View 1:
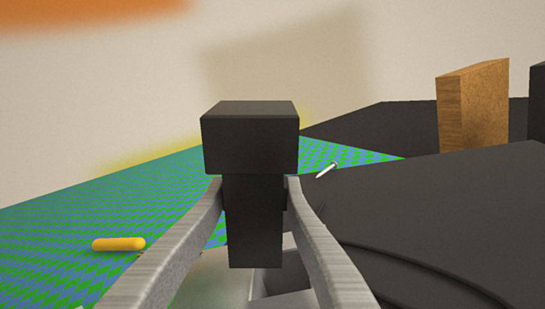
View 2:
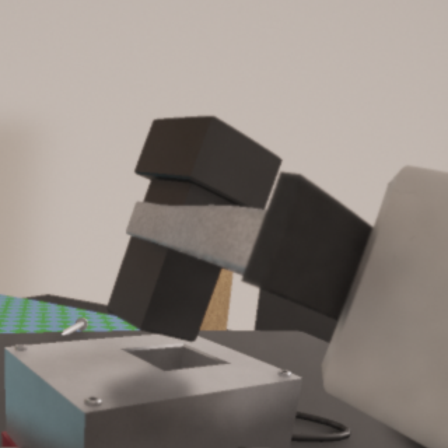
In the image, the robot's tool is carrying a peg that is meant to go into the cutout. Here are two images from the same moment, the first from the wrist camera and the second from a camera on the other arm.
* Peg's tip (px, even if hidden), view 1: (257, 251)
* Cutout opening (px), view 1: (279, 270)
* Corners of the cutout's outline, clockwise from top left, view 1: (255, 257), (303, 246), (310, 287), (250, 299)
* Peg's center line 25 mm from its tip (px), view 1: (256, 215)
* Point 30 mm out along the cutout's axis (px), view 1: (266, 226)
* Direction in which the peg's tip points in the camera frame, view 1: [0.00, 0.93, 0.36]
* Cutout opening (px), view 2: (175, 355)
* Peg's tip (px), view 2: (149, 326)
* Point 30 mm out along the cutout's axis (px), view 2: (181, 285)
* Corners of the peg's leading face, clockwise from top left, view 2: (108, 312), (157, 323), (191, 342), (140, 330)
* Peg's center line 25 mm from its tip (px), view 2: (169, 269)
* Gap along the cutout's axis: 12 mm
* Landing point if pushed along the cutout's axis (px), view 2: (147, 354)
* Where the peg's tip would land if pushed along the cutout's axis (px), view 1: (262, 267)
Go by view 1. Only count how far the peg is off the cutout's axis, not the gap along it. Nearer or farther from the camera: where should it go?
nearer
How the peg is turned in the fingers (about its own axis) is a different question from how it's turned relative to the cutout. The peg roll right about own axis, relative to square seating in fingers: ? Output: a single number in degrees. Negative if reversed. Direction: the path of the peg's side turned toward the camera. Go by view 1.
0
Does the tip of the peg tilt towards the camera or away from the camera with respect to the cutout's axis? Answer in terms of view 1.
Away
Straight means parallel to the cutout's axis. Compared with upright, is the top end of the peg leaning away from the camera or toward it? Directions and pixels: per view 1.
toward
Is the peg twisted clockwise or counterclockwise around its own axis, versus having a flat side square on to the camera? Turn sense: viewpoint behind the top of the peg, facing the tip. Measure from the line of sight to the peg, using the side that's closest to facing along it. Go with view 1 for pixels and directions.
Clockwise
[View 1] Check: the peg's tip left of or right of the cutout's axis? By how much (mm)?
9 mm left
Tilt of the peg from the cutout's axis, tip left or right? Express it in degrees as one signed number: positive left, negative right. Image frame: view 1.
13
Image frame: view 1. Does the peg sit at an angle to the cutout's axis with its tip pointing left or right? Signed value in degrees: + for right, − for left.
-13
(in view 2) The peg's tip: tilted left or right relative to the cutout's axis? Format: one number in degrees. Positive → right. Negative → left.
-14
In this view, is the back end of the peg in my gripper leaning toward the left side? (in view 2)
No
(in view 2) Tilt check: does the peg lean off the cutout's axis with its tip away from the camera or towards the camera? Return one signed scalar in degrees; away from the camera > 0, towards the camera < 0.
-5
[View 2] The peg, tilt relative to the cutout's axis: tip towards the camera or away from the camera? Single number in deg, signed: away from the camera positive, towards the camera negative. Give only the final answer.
-5
